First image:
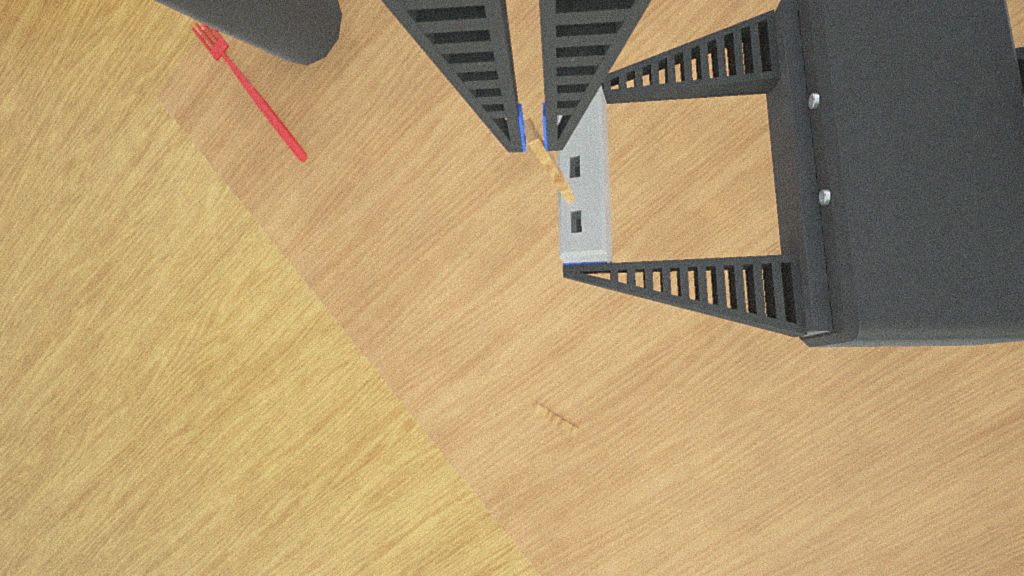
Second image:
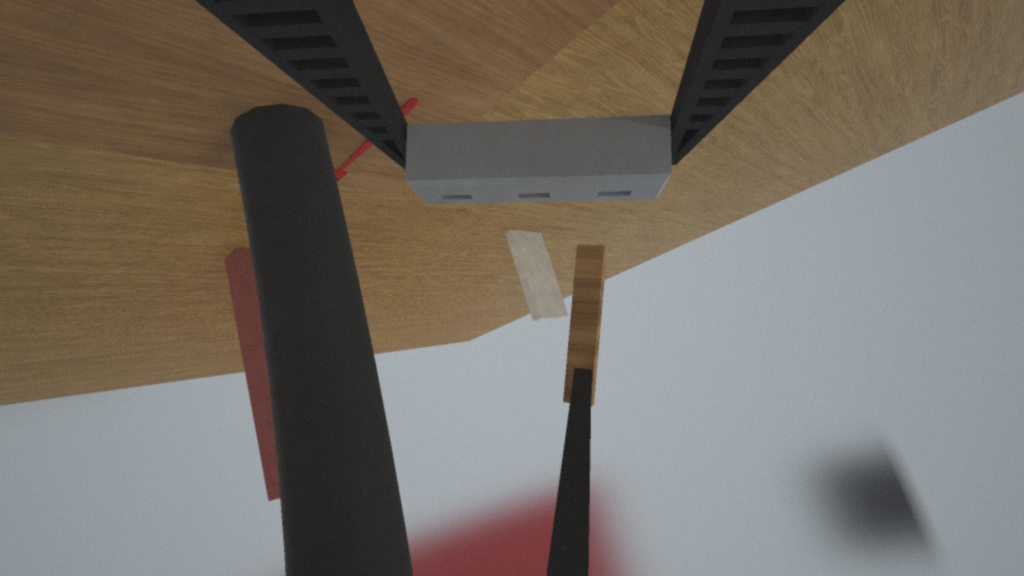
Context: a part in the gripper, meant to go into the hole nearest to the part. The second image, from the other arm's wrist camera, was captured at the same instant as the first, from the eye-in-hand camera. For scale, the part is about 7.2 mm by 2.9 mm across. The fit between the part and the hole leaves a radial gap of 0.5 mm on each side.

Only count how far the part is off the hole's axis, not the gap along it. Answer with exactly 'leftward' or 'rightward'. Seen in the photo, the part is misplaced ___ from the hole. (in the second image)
leftward
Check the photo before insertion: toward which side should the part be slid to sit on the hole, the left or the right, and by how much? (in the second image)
The right, 5.8 mm
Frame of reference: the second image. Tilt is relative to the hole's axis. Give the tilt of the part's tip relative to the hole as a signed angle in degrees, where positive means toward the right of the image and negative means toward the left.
+5°
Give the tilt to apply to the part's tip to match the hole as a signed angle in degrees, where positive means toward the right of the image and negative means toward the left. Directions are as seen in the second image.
-5°
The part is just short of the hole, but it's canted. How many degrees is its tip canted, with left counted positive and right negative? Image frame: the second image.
-5°
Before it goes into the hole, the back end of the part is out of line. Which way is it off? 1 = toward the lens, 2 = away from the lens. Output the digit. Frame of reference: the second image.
2
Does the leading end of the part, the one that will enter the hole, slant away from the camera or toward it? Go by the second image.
toward
